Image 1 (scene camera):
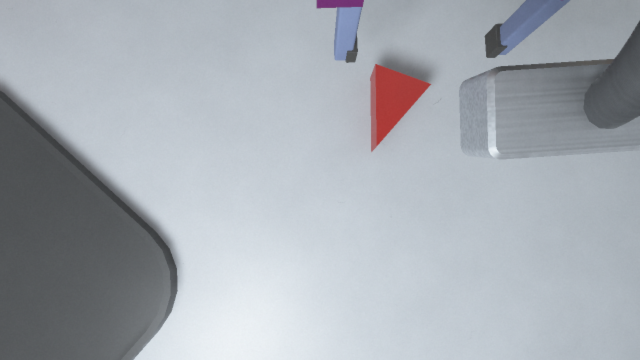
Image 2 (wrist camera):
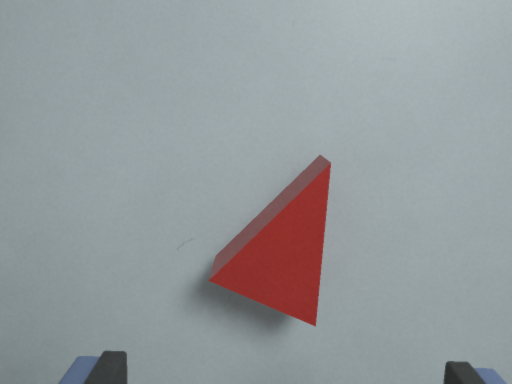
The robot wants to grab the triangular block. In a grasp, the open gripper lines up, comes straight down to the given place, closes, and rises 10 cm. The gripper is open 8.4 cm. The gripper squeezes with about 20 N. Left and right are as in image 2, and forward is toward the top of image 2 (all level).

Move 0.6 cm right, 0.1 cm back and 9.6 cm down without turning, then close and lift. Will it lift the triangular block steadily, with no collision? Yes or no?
Yes

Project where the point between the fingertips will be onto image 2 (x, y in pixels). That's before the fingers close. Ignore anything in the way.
(285, 265)

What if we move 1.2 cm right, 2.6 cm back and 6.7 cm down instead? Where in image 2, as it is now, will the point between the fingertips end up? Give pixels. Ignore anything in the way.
(304, 345)

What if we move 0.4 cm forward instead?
(285, 367)

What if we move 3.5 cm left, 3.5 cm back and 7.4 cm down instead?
(193, 356)
